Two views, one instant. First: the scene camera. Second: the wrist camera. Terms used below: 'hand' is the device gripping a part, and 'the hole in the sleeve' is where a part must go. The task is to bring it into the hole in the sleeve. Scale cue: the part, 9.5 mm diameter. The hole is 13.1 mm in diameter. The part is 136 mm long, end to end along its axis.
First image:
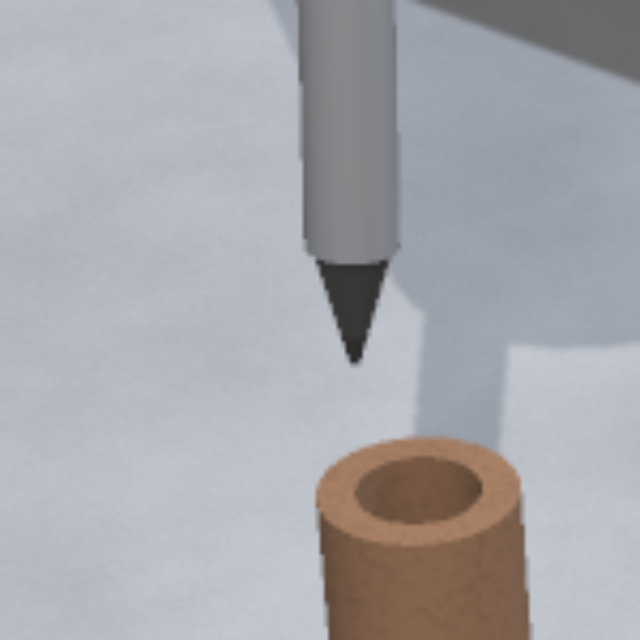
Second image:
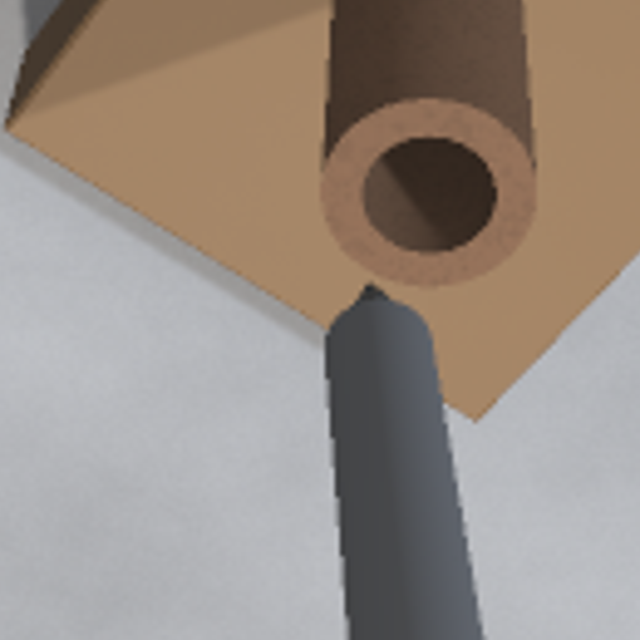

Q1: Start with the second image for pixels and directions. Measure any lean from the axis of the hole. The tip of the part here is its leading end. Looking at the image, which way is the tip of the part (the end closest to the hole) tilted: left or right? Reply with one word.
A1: left
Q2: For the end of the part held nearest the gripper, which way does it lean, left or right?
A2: right
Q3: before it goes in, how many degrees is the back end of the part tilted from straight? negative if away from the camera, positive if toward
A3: +8°
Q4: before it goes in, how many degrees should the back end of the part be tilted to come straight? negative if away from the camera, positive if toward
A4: -8°
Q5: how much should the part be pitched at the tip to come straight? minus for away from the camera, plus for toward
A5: +8°
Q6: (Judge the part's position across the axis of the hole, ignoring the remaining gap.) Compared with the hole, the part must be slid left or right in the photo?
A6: Right
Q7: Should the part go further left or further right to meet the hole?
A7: right
